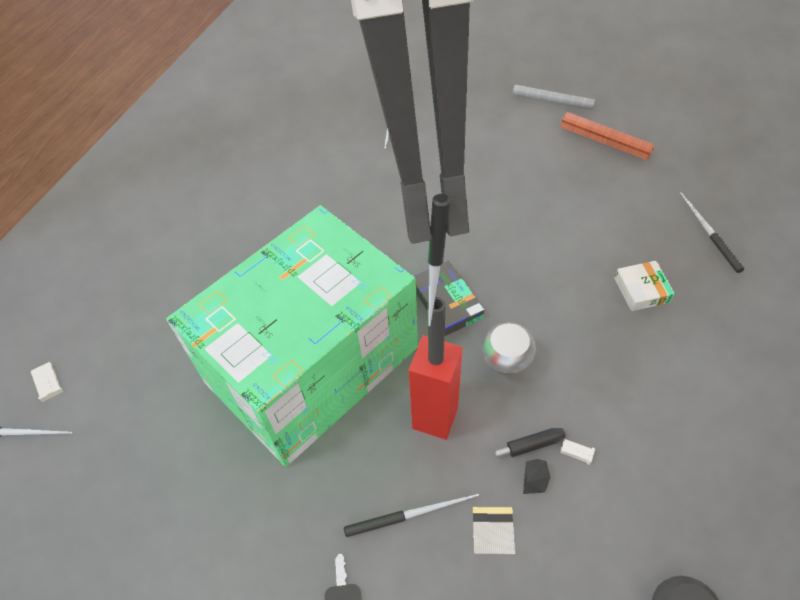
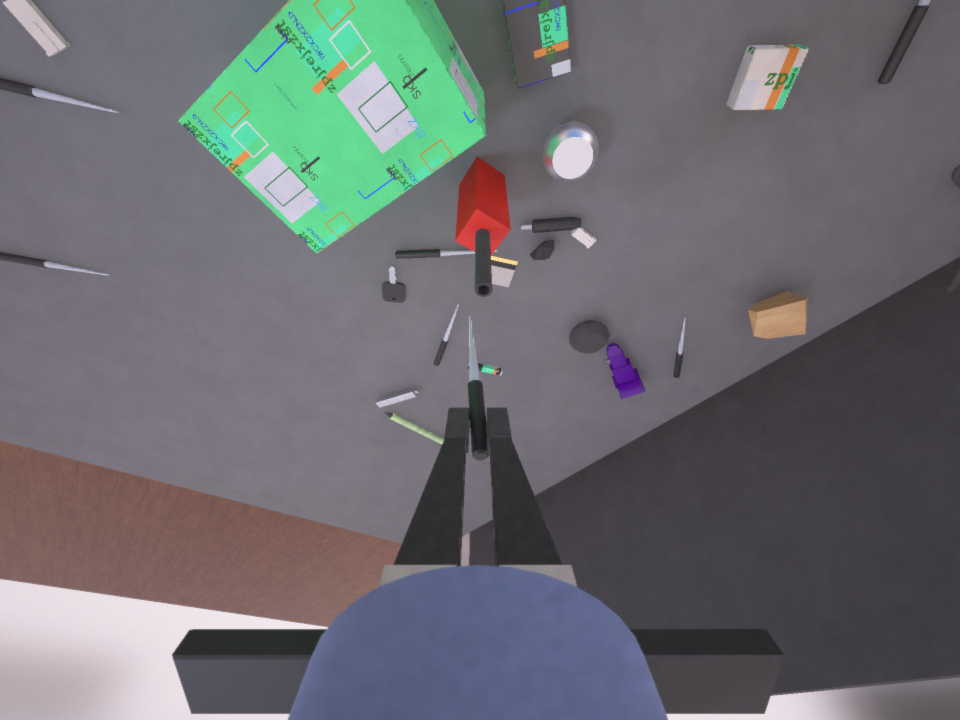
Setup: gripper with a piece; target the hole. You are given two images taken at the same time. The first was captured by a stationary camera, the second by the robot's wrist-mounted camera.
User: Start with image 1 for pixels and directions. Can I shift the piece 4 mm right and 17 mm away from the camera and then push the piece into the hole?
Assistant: No. Swing the piece's rear end 3 deg left and 2 deg towards the camera, pivoting on its tip. Then make that move, and slide it straight in.
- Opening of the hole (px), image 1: [436, 304]
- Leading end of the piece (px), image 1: [429, 325]
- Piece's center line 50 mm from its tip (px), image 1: [434, 265]
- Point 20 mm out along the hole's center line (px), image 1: [436, 283]
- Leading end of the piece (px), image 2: [469, 316]
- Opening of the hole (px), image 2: [483, 290]
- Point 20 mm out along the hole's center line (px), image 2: [483, 312]
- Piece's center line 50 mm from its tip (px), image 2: [474, 379]
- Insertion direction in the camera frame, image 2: [0.00, -0.71, 0.70]
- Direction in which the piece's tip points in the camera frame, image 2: [-0.06, -0.69, 0.72]
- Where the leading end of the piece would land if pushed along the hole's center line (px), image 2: [469, 311]
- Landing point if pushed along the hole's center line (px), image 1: [429, 330]
